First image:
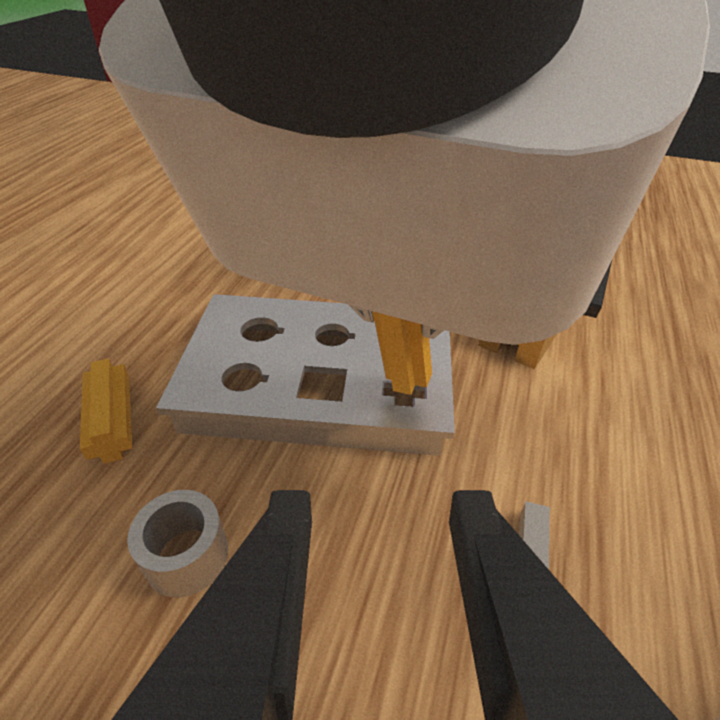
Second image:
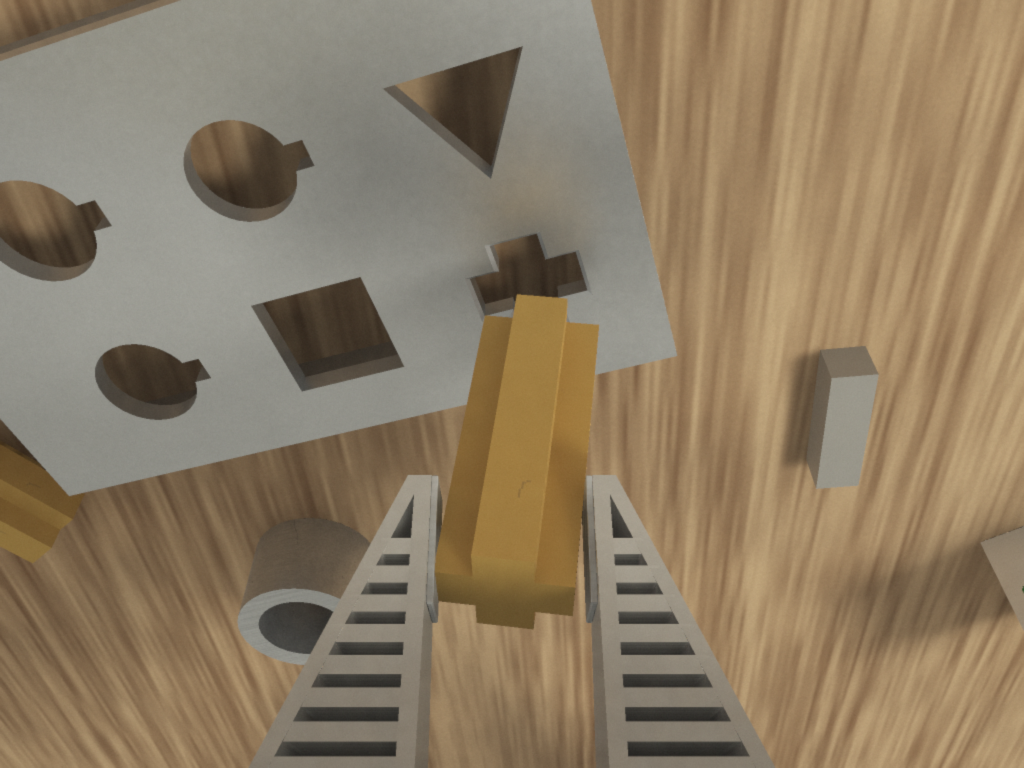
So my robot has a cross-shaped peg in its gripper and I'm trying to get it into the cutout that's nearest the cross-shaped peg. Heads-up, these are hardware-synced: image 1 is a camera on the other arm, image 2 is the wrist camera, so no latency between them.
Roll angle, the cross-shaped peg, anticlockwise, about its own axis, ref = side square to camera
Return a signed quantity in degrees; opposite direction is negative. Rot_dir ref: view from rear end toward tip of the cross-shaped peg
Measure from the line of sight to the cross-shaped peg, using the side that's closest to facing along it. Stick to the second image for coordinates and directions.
5
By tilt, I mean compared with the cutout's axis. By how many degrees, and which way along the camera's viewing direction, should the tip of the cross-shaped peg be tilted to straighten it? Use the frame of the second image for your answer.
9° away from the camera
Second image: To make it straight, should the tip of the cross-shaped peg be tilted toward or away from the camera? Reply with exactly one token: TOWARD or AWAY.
AWAY
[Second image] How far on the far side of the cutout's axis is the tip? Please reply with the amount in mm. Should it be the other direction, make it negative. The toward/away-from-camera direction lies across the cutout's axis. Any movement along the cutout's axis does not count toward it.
2.2
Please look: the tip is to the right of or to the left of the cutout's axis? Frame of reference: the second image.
right
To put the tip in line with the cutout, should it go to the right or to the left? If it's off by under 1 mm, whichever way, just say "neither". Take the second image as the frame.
left
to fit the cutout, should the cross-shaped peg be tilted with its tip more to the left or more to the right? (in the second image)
left
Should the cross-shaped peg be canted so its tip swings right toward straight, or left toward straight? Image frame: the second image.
Left
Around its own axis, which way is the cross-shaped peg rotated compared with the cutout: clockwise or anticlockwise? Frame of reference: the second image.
clockwise
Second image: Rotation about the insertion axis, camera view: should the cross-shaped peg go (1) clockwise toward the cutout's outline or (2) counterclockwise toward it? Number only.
2
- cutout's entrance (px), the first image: (404, 389)
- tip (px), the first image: (409, 376)
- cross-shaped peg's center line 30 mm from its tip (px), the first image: (402, 328)
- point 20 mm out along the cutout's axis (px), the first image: (408, 357)
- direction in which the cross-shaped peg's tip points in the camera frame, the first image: [0.16, 0.64, 0.75]
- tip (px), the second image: (541, 337)
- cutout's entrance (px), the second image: (529, 286)
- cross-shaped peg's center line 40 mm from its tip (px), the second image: (510, 549)
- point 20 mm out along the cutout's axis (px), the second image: (530, 360)
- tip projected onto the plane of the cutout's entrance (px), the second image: (539, 297)
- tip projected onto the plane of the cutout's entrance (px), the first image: (406, 394)
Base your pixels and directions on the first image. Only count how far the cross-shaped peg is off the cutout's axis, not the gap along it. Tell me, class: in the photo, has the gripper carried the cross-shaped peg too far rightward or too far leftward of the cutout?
It has carried it too far rightward.
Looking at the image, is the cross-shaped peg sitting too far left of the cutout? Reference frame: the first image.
No
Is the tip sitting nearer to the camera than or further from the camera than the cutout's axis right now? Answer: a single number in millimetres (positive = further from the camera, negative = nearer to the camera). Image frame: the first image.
-2.5
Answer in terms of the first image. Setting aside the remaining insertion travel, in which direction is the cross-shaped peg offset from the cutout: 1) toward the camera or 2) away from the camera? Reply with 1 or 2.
1
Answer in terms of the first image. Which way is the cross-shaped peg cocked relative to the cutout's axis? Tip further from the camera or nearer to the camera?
further
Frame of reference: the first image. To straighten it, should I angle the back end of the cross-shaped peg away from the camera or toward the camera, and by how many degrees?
Away from the camera, 7 degrees
